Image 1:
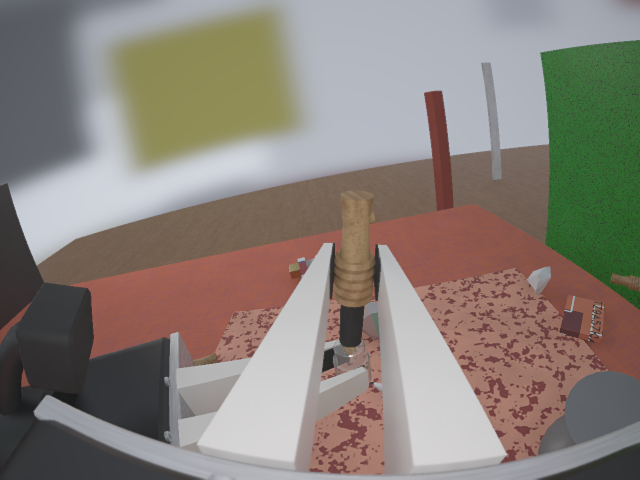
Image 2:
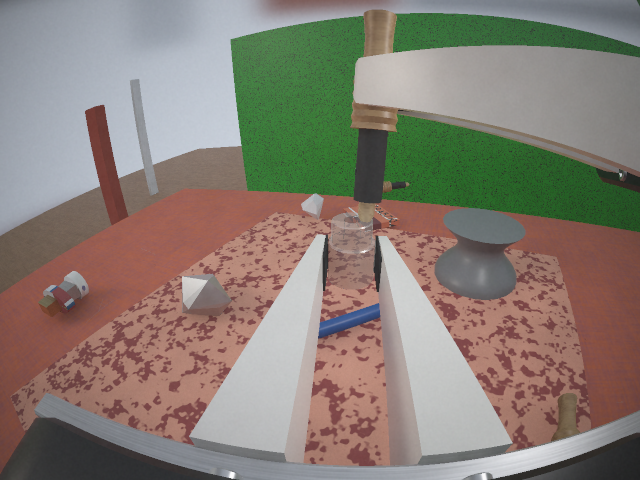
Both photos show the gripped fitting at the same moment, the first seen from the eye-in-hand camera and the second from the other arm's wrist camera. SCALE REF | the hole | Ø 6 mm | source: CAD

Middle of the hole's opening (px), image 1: (348, 345)
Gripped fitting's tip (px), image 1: (349, 351)
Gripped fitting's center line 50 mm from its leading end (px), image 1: (355, 252)
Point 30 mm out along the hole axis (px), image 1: (340, 292)
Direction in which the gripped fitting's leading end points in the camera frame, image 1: [0.01, 0.91, 0.42]
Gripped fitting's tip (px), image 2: (365, 220)
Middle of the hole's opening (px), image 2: (352, 219)
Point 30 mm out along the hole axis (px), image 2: (354, 134)
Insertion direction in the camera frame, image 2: [0.02, 0.89, 0.45]
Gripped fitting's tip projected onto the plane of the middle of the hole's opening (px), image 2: (365, 222)
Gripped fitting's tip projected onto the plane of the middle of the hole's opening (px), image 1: (349, 352)
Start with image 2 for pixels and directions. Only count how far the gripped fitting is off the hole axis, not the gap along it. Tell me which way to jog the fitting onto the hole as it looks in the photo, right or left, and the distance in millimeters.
Left, 5 millimeters
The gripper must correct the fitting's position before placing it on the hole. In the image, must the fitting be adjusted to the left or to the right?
To the left
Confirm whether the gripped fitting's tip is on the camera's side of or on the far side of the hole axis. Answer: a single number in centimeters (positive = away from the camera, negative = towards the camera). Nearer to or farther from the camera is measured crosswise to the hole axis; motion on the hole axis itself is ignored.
-0.2
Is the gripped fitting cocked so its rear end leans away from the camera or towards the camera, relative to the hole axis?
Away
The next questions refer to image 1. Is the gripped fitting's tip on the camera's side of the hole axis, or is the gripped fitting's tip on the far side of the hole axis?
Camera's side
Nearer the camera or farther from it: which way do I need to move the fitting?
Farther from it.
